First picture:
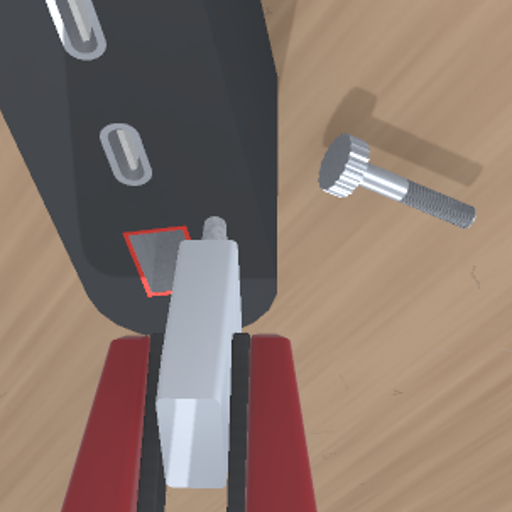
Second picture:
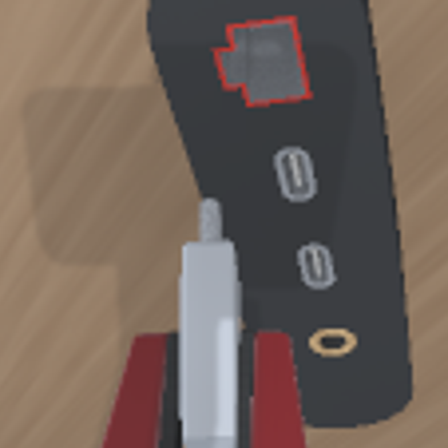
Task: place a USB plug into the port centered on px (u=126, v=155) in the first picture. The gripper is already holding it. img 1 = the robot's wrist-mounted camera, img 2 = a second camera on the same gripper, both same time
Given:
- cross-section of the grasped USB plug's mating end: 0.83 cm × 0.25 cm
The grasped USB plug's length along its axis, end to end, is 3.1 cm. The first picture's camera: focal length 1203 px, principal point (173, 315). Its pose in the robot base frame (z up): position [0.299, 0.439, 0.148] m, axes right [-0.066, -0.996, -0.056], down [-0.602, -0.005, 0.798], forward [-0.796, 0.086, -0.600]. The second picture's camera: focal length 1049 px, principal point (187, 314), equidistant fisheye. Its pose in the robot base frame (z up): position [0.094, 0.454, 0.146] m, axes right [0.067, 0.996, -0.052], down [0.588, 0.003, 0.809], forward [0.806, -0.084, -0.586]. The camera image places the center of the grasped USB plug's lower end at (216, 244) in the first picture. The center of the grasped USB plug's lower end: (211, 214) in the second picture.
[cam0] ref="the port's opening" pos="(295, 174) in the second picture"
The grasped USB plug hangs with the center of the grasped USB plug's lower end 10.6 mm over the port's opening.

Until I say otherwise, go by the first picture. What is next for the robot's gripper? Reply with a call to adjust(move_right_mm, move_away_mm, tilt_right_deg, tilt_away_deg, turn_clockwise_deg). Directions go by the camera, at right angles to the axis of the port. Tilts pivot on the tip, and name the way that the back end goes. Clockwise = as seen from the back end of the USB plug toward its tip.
adjust(-11.3, -2.5, 3, 12, -8)
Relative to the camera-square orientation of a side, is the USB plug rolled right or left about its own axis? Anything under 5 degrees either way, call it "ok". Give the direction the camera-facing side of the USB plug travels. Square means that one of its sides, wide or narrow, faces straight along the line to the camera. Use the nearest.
left
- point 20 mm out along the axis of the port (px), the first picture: (111, 287)
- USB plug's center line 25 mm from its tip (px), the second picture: (212, 402)
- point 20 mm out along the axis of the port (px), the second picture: (298, 292)
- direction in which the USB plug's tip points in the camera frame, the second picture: [0.00, -0.91, 0.41]
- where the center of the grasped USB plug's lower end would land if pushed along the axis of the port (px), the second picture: (214, 155)
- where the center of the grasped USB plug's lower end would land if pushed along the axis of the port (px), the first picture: (219, 177)
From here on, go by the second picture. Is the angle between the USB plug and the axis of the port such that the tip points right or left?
left
